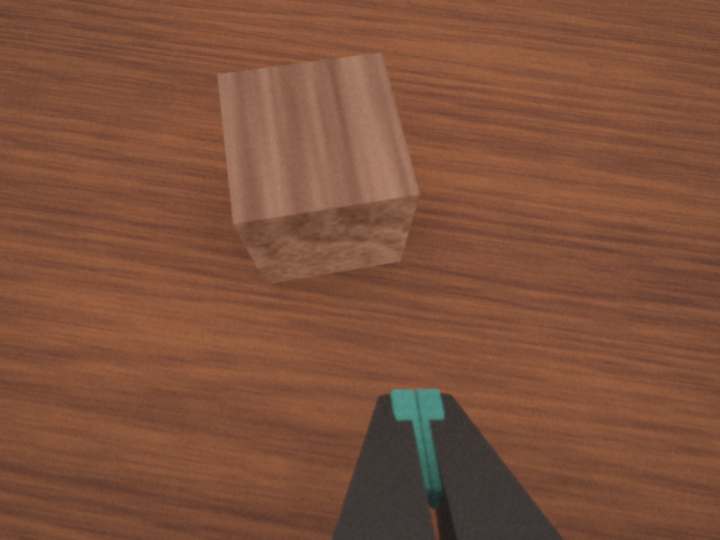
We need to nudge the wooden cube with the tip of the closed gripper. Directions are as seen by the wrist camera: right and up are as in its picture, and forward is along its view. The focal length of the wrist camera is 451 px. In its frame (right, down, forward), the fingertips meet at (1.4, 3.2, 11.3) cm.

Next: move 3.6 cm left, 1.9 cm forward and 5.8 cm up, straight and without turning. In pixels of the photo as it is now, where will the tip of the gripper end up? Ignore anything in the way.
(283, 181)

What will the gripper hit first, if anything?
The wooden cube
